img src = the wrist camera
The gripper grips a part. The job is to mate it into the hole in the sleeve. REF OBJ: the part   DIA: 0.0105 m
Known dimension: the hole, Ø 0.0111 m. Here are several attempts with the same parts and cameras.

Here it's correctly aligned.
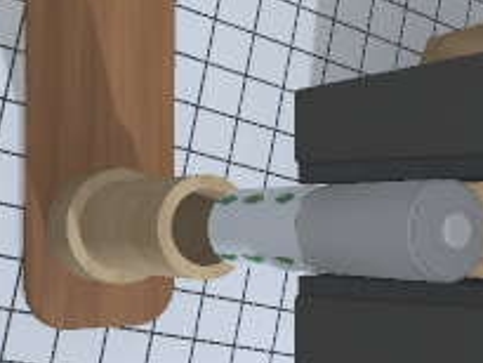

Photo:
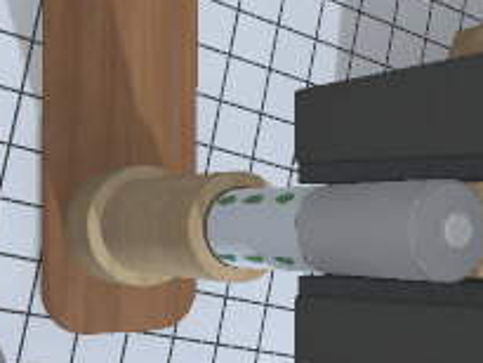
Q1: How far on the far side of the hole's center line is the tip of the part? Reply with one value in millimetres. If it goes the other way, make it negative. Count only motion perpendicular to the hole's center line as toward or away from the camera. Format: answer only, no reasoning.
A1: -0.1

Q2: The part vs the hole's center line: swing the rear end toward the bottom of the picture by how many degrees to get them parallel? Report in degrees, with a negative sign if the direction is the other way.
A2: 0

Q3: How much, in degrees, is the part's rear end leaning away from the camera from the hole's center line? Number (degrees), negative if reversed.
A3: 0
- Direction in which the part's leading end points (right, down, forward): [-0.60, 0.00, 0.80]

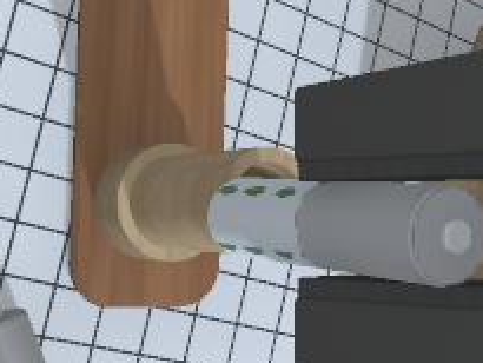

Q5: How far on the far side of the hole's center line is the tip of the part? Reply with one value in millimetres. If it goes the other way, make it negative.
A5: -4.8

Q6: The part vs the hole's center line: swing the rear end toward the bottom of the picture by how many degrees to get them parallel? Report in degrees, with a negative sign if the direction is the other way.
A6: -2

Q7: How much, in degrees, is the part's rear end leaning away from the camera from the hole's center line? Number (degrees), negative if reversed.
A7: 0
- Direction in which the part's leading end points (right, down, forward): [-0.59, -0.04, 0.80]

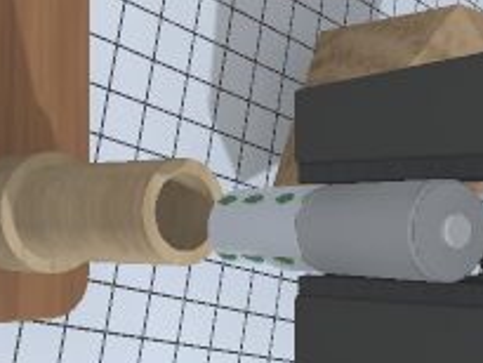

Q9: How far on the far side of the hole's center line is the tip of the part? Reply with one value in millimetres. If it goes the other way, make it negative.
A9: 0.9

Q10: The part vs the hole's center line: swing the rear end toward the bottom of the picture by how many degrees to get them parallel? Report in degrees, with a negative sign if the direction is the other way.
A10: 0

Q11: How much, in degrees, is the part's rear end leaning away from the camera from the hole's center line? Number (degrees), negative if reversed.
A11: -16
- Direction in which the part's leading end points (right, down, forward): [-0.59, 0.00, 0.80]

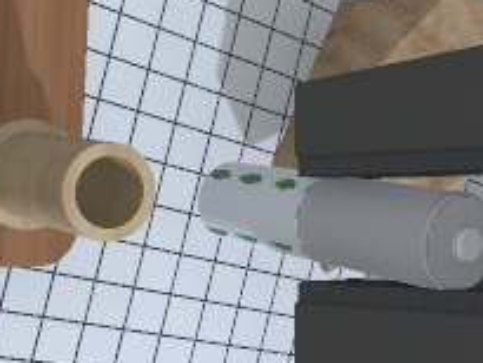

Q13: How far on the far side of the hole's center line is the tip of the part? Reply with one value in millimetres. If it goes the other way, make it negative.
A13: 3.7

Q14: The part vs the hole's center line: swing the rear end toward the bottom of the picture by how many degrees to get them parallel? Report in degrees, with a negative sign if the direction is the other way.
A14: 0

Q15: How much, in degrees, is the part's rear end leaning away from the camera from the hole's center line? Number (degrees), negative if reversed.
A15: 0
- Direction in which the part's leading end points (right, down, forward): [-0.65, -0.11, 0.75]

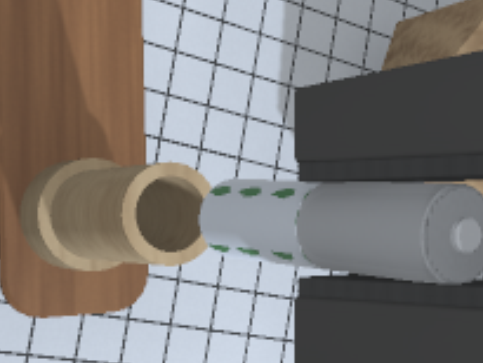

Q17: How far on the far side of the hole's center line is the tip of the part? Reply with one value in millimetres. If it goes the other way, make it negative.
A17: 1.4

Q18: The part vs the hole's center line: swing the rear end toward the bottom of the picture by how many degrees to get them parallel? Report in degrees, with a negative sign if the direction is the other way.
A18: -2

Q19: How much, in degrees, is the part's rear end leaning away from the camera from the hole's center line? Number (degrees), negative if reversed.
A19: 4
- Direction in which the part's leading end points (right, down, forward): [-0.64, -0.04, 0.76]
